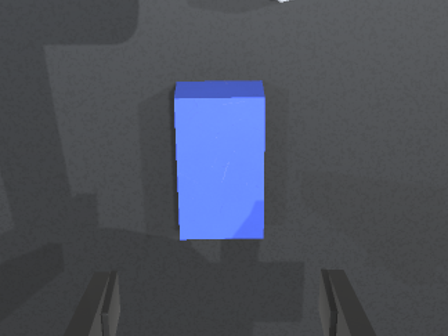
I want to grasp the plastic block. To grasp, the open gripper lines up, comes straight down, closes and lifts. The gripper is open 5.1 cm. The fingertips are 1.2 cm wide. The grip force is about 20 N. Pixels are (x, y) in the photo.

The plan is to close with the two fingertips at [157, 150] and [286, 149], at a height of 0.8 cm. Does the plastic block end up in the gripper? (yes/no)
yes
